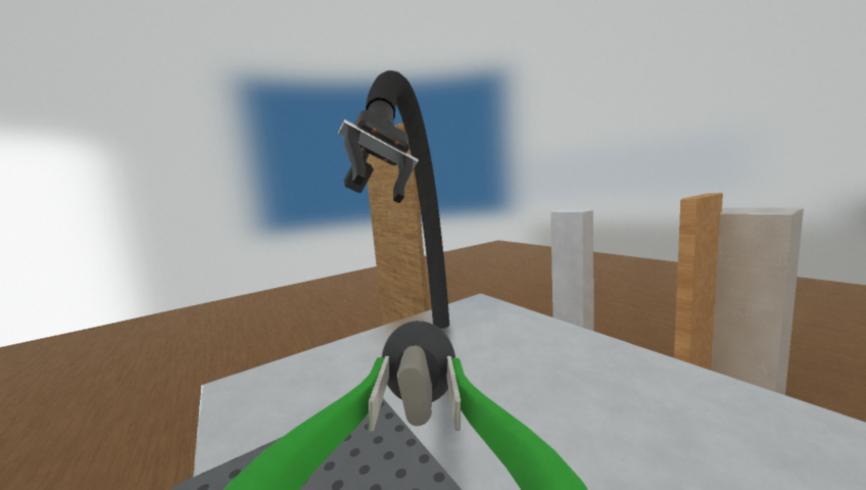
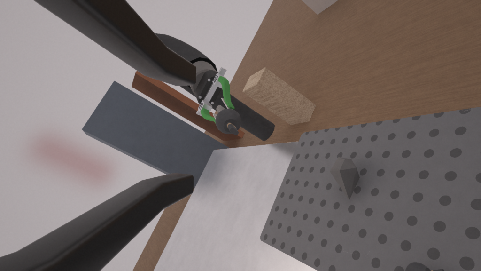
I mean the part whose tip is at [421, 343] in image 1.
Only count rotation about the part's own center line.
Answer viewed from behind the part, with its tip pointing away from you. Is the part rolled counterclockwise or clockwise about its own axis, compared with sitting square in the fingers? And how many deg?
counterclockwise, 14°
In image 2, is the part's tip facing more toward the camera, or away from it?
toward
